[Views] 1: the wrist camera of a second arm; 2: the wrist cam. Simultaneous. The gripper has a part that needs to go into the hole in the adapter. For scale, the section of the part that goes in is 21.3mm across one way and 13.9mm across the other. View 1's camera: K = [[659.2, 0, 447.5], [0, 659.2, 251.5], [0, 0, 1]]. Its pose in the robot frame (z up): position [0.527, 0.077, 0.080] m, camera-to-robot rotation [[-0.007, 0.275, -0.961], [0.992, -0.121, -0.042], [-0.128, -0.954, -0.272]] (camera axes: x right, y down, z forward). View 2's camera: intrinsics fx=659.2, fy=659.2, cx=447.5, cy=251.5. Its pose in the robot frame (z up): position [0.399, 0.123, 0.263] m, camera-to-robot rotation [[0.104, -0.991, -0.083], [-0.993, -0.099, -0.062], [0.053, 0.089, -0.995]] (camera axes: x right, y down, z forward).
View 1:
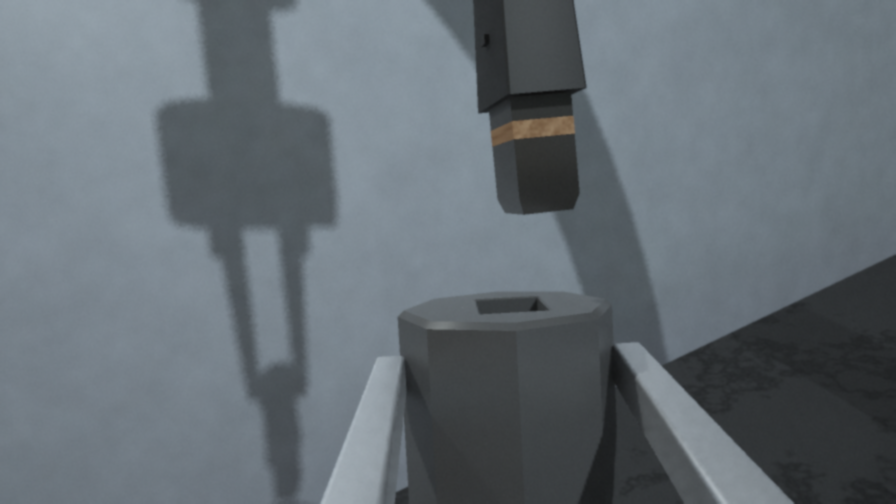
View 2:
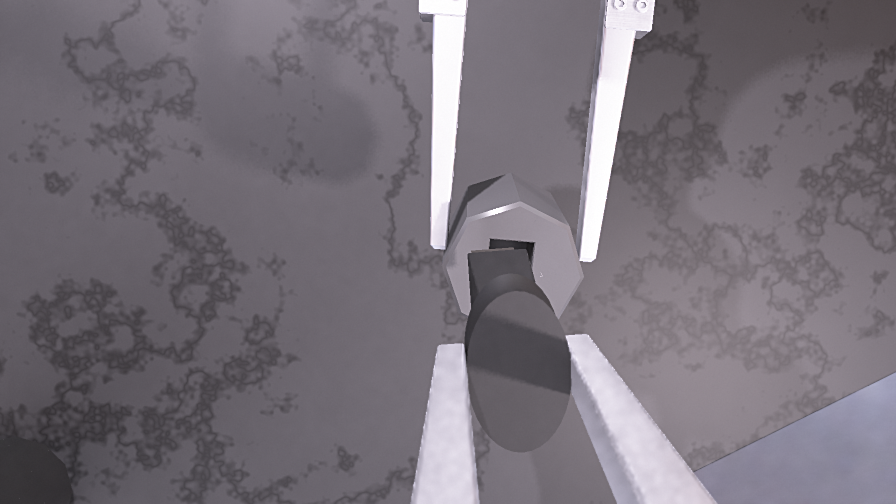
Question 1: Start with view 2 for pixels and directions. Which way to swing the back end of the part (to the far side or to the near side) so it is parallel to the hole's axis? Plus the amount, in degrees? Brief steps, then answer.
If it were straight, the part would be seen about 19° from end-on
It's seen about 18° from end-on
Its back end leans 19 - 18 = 1° to the near side, so its tip points to the far side
Answer: far side, 1°

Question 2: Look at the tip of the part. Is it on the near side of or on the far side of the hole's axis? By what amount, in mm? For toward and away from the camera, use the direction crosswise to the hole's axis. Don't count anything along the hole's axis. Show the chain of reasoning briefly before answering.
View 2: tip at [493, 276], hole at [508, 271]
View 1: tip at [537, 211], hole at [510, 304]
Let g be the gap along the axis, d the offset away from view 2's camera, and s the offset to the right in view 2
s ≈ -5.7 mm
In view 2 it looks 0.8 mm out along the axis: 0.32 g + 0.95 d + 0.03 s = 0.8
In view 1 it looks 21.8 mm out along the axis: 0.99 g + 0.15 d - 0.05 s = 21.8
Solving: g = 22.7 mm, d = -6.6 mm
Answer: near side, 6.6 mm

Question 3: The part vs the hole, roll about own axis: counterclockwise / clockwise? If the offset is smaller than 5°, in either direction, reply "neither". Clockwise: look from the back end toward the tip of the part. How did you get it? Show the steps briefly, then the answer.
Across its tip, its midline runs from [475, 278] to [510, 275]
Matched to the hole, that would run from [475, 275] to [510, 277]
So it's rolled about 9° counterclockwise
Answer: counterclockwise

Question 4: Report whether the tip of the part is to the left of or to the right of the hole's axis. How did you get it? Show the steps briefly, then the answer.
Tip at [493, 276], hole at [508, 271]
Gap along the axis ≈ 22.8 mm
Pushed straight in, it lands at [491, 257]
Its miss has a component of 15.5 px left
Scale that way ≈ 2.71 px/mm
Offset = 15.5 / 2.71 = 5.7 mm
Answer: left
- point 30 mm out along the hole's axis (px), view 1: [504, 183]
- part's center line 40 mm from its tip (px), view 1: [521, 39]
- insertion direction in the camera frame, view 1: [0.06, 1.00, 0.07]
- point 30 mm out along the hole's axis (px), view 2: [513, 300]
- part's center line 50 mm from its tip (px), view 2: [508, 333]
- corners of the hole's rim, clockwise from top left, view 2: [490, 239], [534, 242], [527, 303], [484, 299]
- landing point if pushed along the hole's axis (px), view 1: [541, 305]

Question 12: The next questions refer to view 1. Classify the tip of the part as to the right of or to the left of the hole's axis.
right

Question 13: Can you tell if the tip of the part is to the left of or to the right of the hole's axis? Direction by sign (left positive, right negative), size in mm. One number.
-7.5
